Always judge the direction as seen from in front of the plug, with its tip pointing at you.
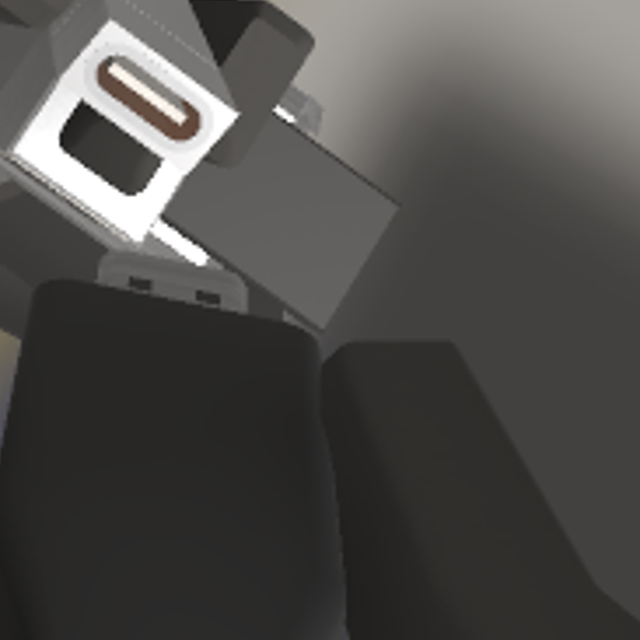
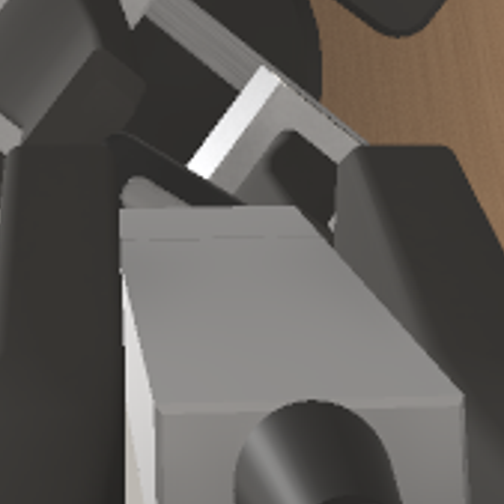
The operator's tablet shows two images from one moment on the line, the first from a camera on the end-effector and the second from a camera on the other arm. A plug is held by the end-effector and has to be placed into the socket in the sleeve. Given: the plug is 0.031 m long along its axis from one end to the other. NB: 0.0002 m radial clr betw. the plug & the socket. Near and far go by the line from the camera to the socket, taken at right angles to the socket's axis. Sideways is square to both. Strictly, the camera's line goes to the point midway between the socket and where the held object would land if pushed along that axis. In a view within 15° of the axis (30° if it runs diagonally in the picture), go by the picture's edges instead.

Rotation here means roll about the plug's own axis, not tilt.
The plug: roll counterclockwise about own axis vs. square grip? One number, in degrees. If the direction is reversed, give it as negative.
+8
